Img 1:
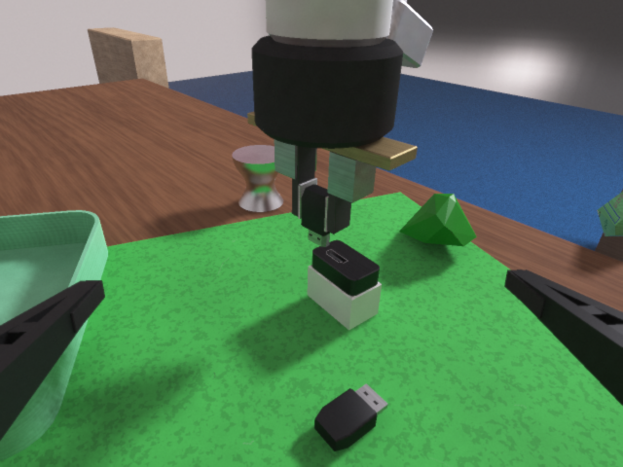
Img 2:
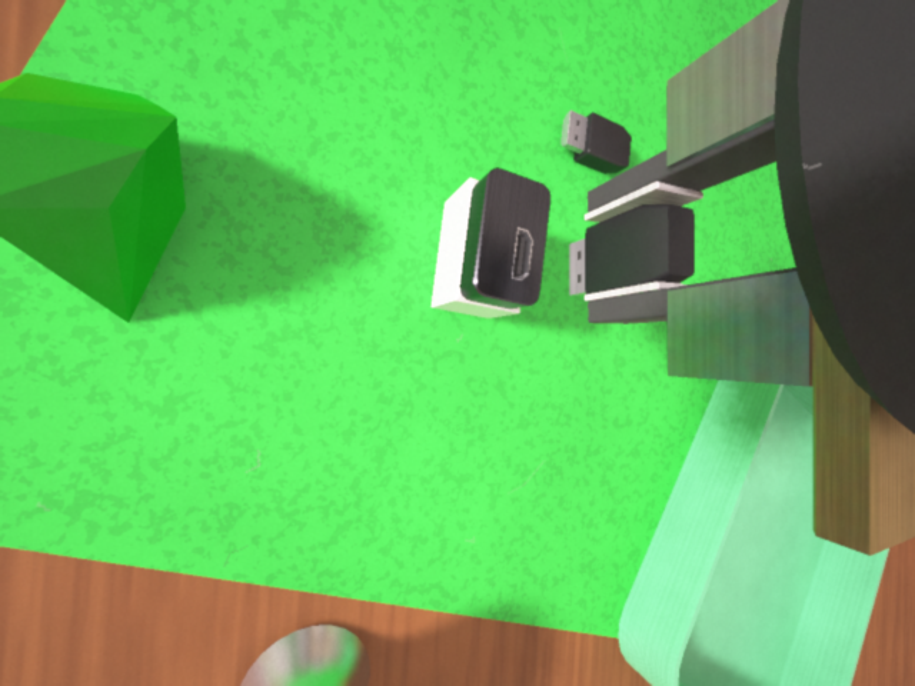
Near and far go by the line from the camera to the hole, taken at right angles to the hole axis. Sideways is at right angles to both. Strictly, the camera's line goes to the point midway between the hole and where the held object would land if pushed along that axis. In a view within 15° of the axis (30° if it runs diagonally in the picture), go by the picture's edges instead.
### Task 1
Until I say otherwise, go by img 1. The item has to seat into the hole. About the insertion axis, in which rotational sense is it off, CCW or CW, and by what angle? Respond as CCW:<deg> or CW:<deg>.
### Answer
CCW:8

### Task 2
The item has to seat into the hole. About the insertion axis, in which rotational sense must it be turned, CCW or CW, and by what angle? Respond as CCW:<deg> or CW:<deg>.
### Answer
CW:8

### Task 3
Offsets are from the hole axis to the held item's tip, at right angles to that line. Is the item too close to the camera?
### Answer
Yes.

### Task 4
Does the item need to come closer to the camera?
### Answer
No.

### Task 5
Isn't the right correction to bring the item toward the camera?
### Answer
No

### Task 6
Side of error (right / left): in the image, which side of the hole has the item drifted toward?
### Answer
Left

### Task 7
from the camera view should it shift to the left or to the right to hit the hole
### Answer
to the right

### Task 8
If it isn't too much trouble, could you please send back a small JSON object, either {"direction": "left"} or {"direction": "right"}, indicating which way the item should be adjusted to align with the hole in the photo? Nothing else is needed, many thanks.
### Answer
{"direction": "right"}
